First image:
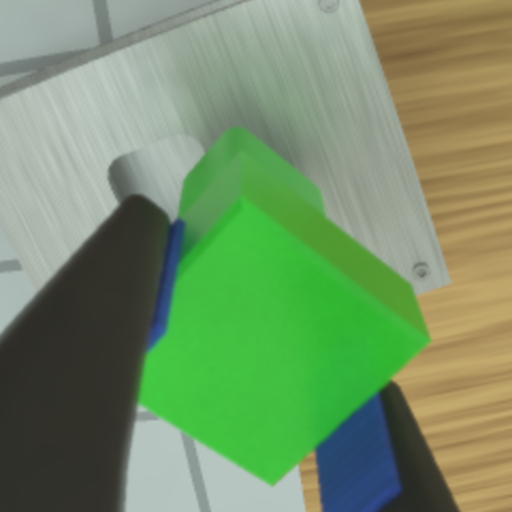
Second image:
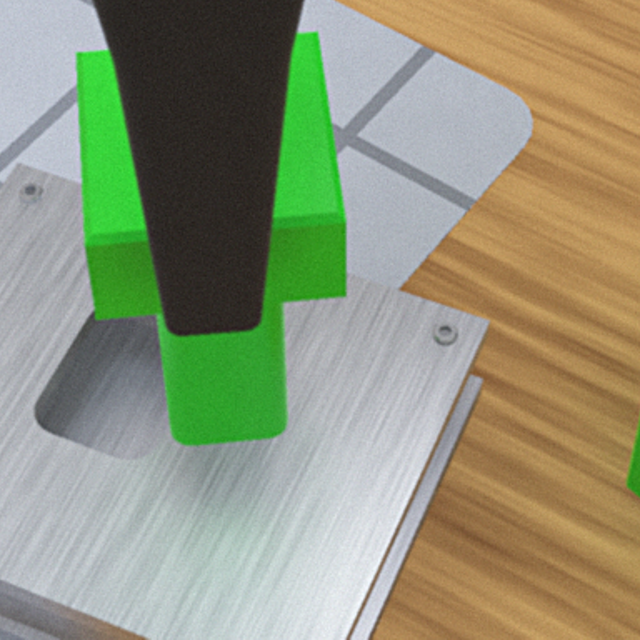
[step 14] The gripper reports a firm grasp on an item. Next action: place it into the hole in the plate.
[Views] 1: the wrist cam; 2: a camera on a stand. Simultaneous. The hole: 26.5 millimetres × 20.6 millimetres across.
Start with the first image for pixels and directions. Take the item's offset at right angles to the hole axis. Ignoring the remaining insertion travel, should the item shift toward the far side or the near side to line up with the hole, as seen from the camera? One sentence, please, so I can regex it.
It should shift toward the far side.

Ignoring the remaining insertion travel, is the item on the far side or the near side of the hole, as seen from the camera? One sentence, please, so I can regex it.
It is on the near side.

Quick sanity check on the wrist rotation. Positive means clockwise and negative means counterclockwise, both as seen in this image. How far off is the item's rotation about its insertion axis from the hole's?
-29°

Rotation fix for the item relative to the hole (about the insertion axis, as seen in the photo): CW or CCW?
CW

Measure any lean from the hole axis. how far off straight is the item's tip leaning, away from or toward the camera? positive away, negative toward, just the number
-2°

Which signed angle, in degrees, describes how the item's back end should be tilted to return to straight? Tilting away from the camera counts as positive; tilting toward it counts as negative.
-2°

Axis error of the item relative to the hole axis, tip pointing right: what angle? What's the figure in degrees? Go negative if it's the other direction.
-1

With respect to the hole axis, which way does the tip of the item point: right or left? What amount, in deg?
1° left

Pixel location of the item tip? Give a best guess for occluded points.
(252, 191)

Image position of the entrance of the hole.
(172, 204)

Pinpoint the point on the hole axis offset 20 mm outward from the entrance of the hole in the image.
(162, 245)

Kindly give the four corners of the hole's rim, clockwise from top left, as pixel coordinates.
(99, 163), (194, 127), (243, 243), (151, 275)

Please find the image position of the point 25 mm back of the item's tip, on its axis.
(254, 251)

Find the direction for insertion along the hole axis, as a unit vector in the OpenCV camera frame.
[-0.07, -0.38, 0.92]

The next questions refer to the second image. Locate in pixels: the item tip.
(224, 375)

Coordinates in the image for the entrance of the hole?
(122, 379)

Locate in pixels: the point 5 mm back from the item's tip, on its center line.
(223, 356)

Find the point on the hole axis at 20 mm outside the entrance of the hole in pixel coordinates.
(113, 301)

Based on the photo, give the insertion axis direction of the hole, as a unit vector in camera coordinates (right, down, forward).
[0.01, 0.66, 0.75]

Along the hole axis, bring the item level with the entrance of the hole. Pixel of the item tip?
(226, 414)

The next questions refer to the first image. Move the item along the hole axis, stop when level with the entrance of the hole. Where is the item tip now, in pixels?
(252, 173)
